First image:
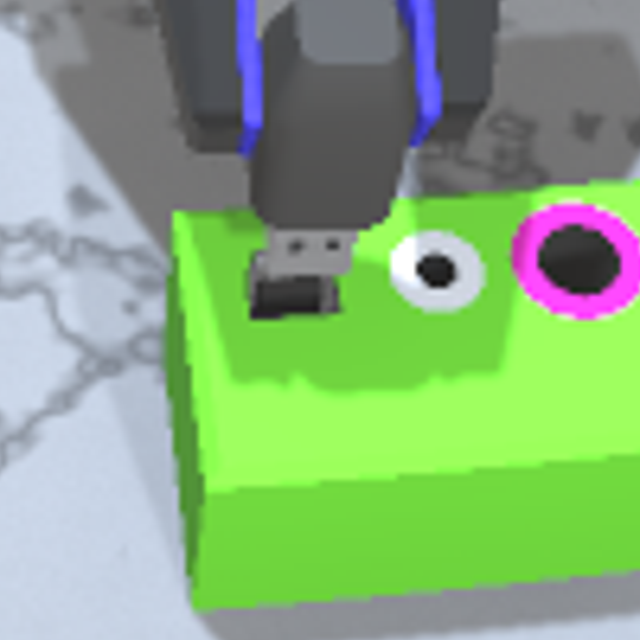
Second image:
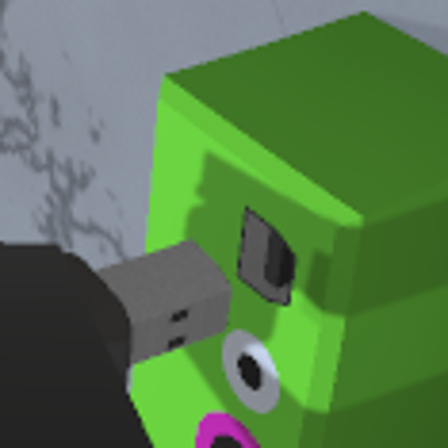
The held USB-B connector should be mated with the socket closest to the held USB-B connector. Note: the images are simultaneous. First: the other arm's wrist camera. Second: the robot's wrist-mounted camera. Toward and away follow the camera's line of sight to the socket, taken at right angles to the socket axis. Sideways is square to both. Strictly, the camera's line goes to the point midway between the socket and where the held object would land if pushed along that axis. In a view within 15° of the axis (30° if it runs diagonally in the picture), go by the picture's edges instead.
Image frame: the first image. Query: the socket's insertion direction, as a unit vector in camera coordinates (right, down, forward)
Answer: [0.02, 0.65, 0.76]
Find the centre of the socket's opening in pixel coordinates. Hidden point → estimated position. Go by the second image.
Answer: (266, 261)
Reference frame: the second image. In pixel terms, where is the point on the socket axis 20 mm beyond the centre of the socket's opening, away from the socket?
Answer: (85, 326)
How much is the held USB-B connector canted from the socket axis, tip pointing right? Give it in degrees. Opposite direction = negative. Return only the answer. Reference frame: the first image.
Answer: -1
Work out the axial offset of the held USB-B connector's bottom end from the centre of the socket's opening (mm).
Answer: 6.5 mm
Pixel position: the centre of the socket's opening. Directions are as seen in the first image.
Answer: (291, 281)
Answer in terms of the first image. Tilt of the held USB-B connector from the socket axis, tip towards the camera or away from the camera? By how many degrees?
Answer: Away, 1 degree
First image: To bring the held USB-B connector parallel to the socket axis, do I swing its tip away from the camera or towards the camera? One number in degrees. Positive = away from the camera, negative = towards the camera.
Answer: -1
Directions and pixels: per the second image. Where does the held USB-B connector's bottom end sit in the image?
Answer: (209, 288)
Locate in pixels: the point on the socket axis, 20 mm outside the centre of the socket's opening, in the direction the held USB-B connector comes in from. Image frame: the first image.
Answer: (308, 164)
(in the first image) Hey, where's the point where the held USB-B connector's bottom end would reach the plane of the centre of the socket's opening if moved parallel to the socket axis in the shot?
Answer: (299, 282)
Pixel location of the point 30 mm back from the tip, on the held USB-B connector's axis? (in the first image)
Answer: (341, 60)
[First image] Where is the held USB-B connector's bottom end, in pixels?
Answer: (304, 245)
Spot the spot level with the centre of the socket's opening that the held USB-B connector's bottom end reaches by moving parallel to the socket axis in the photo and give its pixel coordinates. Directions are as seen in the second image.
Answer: (265, 267)
